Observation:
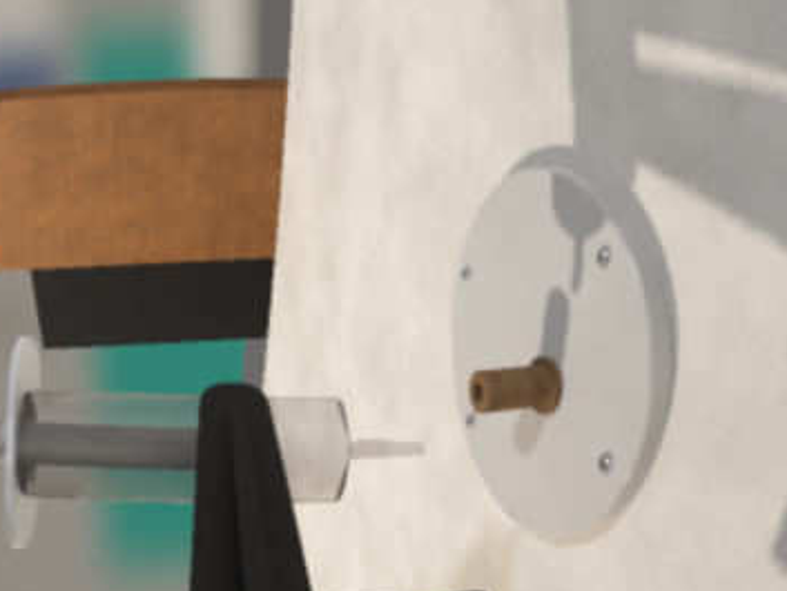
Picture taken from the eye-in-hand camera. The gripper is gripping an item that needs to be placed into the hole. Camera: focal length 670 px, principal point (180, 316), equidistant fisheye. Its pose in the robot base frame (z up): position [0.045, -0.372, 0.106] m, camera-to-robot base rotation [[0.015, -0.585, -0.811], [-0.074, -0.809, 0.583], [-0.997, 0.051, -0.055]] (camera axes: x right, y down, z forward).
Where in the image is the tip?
(421, 448)

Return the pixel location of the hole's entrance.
(477, 392)

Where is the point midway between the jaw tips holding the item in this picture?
(228, 434)

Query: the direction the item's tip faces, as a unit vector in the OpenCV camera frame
[1.00, 0.02, 0.01]

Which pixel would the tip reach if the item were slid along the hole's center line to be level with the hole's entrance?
(483, 440)

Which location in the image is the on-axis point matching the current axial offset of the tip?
(416, 398)

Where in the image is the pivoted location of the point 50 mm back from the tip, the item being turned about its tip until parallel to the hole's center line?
(206, 468)

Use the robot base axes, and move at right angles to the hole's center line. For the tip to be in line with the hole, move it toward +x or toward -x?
+x

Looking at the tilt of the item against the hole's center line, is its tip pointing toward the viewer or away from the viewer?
toward

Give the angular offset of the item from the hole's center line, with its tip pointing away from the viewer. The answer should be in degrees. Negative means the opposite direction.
-2

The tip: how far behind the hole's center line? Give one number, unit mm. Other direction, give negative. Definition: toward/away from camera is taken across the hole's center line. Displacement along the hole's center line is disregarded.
-0.9

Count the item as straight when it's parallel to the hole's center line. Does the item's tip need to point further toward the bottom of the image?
No

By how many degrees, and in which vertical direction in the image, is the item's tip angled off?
5° down

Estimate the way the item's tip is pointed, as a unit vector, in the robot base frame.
[0.00, -0.09, -1.00]

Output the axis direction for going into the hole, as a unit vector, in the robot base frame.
[0.00, 0.00, -1.00]

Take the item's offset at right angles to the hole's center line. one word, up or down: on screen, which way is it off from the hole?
down

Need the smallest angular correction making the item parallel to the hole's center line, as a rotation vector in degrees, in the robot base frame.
[5, 0, 0]

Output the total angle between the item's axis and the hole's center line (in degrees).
5°
